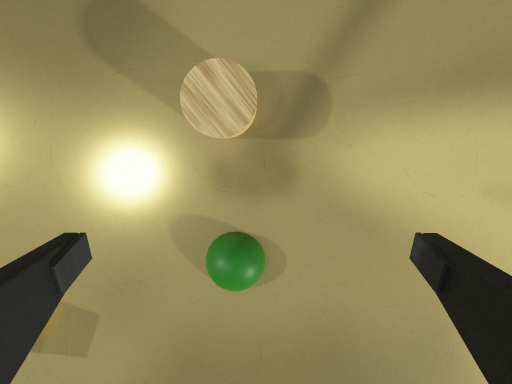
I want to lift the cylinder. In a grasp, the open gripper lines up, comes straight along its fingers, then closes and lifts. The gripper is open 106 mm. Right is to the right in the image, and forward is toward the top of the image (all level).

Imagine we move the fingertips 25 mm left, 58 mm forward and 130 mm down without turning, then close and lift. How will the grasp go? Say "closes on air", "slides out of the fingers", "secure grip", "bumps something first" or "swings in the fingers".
secure grip

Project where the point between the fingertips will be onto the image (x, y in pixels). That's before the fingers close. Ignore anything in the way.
(217, 107)

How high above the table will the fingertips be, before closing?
40 mm
